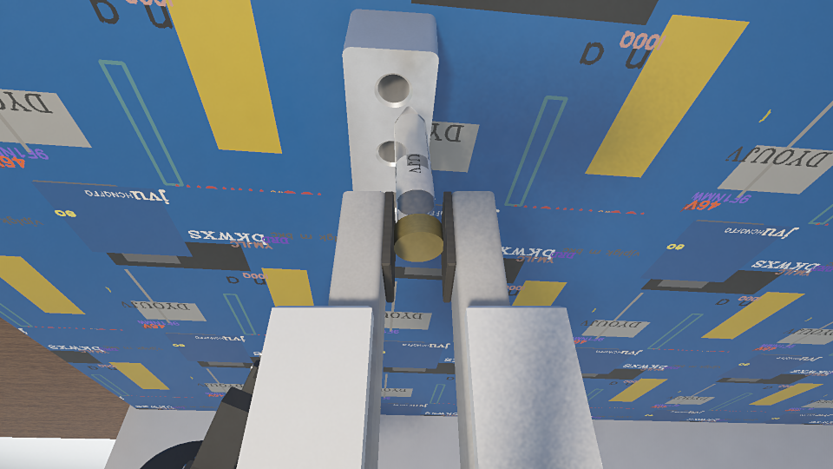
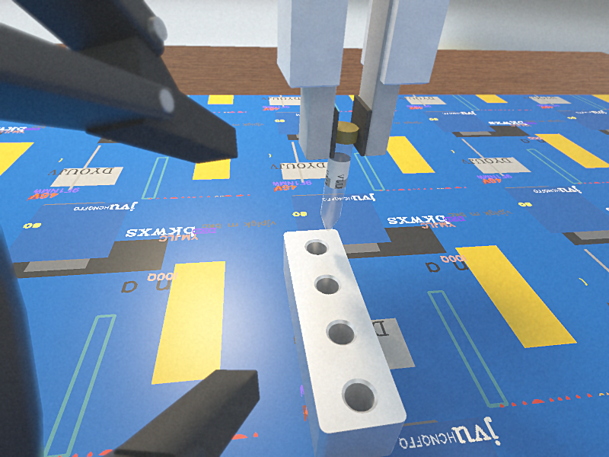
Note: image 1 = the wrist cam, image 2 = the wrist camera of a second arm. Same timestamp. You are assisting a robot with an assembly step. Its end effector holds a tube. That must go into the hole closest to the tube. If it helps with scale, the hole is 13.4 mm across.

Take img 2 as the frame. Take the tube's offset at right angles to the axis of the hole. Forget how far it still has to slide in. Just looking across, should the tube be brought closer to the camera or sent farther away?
closer
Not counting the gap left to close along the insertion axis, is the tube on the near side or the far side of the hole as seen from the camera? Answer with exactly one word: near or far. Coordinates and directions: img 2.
far
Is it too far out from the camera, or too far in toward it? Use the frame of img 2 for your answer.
Too far out from the camera, 2 mm.
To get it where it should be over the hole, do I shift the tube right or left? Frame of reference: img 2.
left
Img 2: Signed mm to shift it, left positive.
6 mm
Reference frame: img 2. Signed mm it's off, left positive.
-6 mm
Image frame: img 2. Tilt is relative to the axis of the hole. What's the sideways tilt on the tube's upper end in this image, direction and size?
Right, 3°
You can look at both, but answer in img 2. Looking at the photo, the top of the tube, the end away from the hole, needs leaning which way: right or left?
left
